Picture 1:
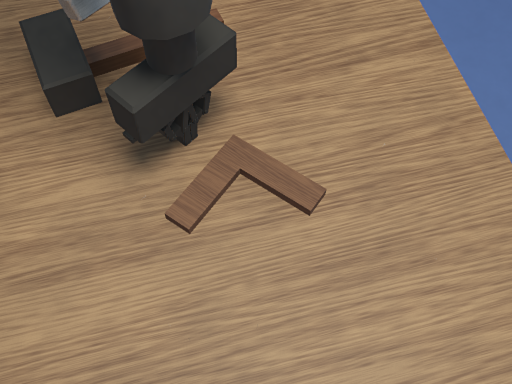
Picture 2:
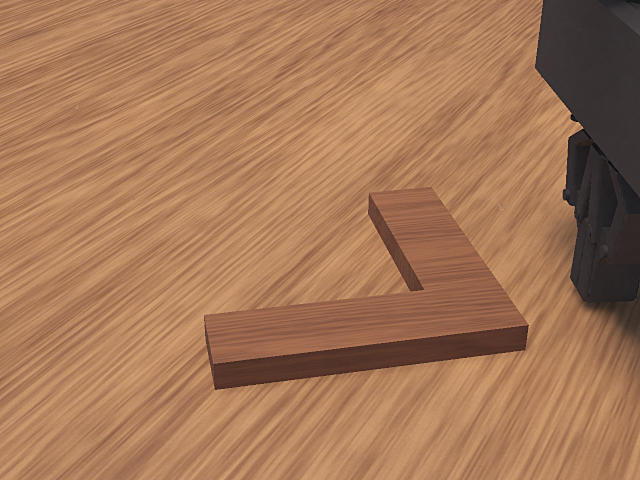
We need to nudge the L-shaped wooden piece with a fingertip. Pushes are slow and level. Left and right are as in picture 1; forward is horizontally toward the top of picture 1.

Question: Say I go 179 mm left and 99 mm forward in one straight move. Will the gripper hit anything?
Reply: Yes
